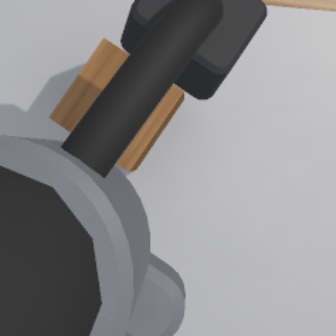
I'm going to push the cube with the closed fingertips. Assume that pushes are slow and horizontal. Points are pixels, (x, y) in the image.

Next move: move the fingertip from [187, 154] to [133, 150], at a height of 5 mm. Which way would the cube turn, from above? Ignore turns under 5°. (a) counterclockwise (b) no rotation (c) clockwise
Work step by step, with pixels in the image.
In the image, it goes mostly left.
The center of mass is at [121, 107].
The push's line passes below the center of mass.
Pushing left, below the center of mass, turns it clockwise.
Answer: c
